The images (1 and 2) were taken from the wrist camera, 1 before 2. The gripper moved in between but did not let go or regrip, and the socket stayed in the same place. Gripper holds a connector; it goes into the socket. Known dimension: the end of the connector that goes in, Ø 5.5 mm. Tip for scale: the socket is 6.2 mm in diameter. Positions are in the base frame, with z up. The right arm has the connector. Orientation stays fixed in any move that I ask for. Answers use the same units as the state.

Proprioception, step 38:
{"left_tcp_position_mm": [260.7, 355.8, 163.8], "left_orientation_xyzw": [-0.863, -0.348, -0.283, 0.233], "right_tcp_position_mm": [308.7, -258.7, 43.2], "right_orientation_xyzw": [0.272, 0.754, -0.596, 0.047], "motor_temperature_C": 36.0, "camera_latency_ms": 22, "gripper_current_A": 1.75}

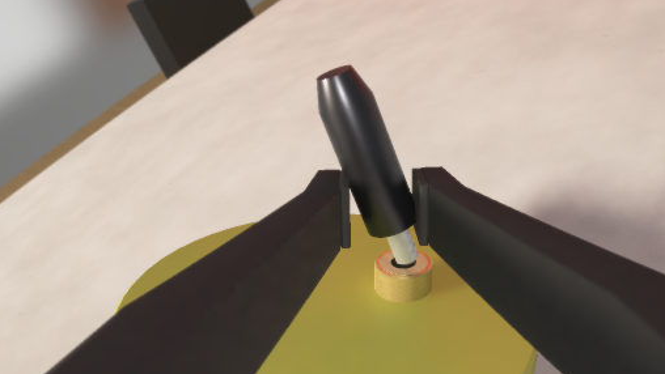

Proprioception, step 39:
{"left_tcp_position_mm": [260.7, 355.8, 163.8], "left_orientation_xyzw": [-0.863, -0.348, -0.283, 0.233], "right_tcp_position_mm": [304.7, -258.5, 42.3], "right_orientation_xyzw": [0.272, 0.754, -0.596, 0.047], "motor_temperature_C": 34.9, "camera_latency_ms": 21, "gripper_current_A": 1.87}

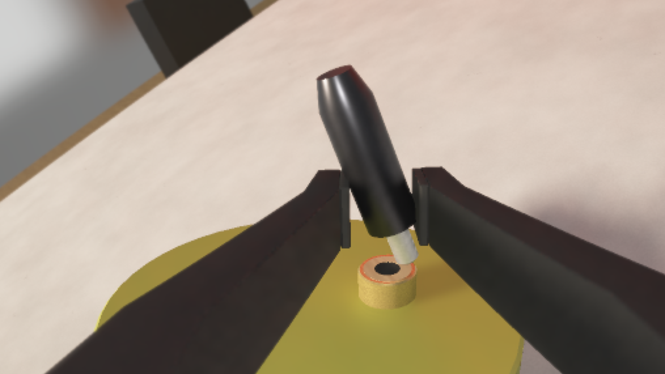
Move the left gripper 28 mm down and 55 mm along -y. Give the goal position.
[260.7, 300.8, 135.8]
